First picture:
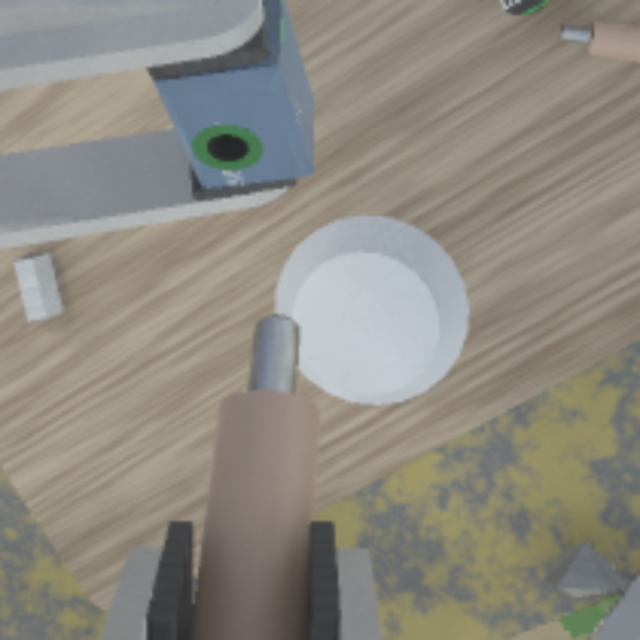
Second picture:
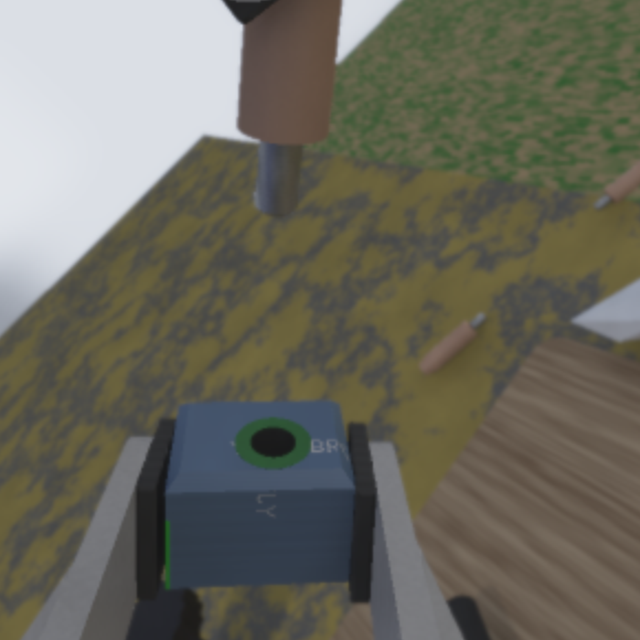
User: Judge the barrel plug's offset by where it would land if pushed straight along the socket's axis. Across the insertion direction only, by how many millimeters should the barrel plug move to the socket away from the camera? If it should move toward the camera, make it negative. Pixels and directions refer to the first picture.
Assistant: +3 mm
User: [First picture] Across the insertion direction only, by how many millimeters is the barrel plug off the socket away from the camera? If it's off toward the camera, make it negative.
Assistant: -3 mm
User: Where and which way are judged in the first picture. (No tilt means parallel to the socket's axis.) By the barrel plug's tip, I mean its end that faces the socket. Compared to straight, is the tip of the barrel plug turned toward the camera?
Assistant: Yes
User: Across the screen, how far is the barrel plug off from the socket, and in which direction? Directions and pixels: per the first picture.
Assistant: 8 mm to the right
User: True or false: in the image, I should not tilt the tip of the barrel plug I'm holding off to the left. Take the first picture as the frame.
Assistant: False
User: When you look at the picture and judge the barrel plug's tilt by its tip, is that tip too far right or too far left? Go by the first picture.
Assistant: The tip is too far right.
